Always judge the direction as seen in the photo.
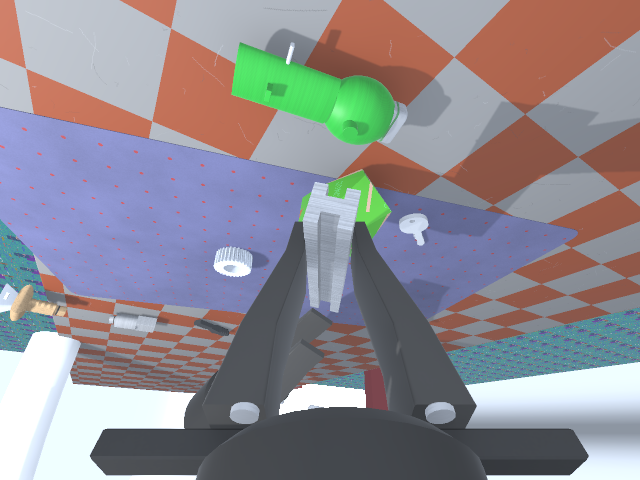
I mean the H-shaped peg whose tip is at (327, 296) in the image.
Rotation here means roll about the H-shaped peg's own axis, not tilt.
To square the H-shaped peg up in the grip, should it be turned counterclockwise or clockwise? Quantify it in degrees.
14 degrees counterclockwise

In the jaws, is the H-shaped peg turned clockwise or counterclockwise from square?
Clockwise
